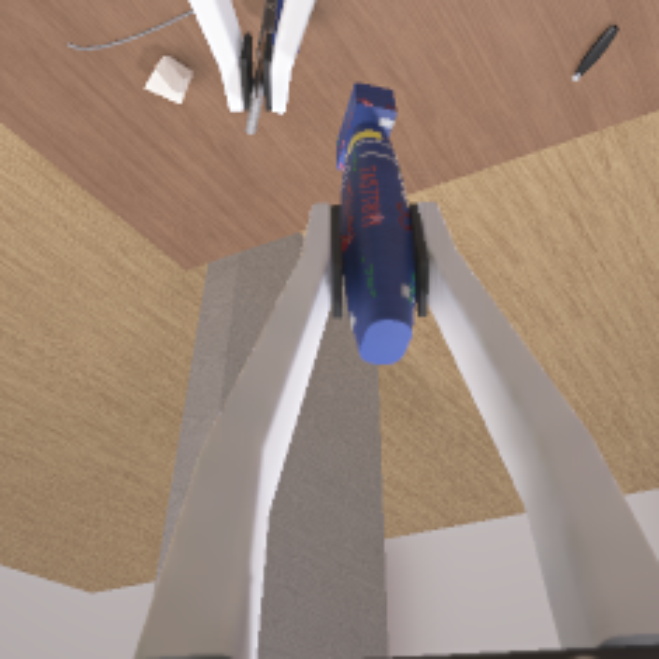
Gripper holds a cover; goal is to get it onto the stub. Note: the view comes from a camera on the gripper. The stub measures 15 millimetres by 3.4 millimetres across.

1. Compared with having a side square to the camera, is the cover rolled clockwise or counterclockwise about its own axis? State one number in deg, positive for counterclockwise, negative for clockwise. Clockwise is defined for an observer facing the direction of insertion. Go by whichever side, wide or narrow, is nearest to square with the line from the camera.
-20
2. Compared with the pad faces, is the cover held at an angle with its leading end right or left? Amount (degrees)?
left, 1°
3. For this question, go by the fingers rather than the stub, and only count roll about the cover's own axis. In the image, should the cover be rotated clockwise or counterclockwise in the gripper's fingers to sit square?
counterclockwise
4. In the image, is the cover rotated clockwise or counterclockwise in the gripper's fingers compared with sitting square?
clockwise
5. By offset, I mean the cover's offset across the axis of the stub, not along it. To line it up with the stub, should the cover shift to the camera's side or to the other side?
the other side
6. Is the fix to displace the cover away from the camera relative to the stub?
Yes
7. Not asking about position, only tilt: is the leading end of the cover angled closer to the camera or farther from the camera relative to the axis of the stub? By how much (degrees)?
farther, 4°
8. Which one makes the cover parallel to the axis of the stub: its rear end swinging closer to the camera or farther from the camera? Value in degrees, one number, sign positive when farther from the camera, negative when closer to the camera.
4
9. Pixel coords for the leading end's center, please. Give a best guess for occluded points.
[364, 117]
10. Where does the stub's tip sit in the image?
[253, 118]
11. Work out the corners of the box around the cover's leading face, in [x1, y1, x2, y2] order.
[335, 81, 394, 152]
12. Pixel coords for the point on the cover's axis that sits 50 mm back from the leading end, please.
[374, 226]
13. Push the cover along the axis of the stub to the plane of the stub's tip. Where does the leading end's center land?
[362, 97]
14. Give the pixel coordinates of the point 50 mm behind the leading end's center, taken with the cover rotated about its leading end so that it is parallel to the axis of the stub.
[372, 236]
